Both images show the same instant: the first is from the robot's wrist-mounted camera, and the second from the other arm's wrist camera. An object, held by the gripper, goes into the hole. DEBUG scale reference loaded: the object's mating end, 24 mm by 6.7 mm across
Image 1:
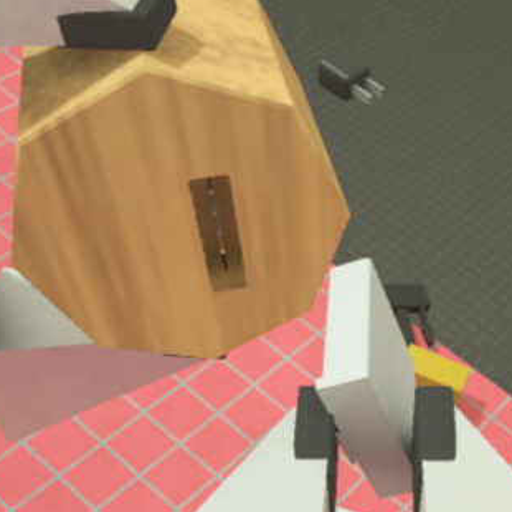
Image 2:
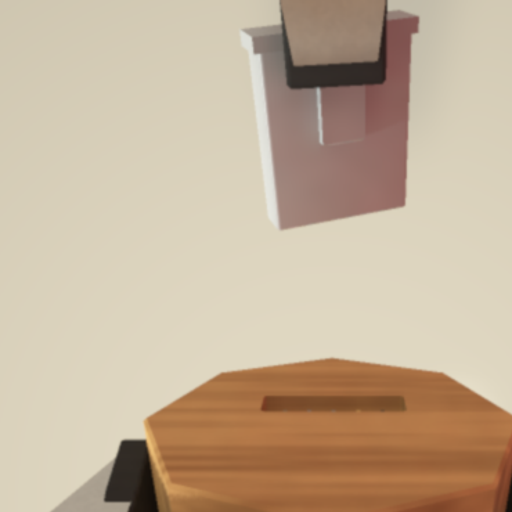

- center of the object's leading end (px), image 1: (375, 319)
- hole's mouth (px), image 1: (220, 237)
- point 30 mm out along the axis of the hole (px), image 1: (242, 352)
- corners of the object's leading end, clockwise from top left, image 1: (329, 268), (369, 255), (415, 365), (379, 374)
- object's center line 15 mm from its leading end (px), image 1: (374, 383)
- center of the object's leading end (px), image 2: (337, 212)
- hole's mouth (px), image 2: (333, 403)
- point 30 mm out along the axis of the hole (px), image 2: (333, 209)
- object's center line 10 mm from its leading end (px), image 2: (334, 150)
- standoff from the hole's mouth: 27 mm
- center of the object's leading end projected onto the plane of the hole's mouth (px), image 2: (336, 360)
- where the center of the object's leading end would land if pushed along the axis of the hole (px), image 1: (339, 222)
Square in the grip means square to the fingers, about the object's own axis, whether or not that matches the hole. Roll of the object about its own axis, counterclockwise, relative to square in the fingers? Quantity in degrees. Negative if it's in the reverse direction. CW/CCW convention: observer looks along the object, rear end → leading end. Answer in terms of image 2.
20
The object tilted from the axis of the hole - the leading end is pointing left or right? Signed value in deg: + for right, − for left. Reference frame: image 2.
3
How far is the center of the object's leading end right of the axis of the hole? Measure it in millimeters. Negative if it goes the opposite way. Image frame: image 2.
1
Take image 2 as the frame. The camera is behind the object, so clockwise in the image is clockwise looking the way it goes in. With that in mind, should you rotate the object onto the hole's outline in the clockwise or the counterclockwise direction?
Rotate it in the clockwise direction.
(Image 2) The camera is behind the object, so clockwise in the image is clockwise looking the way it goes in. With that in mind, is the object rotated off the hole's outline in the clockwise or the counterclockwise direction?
It's rotated off in the counterclockwise direction.
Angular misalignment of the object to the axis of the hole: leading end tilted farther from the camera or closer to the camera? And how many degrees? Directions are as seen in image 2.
14° farther
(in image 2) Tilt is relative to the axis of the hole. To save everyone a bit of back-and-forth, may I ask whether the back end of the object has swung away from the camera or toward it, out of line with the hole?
Toward
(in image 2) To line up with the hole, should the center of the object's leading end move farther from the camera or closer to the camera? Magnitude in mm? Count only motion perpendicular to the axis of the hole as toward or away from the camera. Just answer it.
22 mm closer
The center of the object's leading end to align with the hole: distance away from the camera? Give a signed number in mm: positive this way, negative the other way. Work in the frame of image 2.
-22
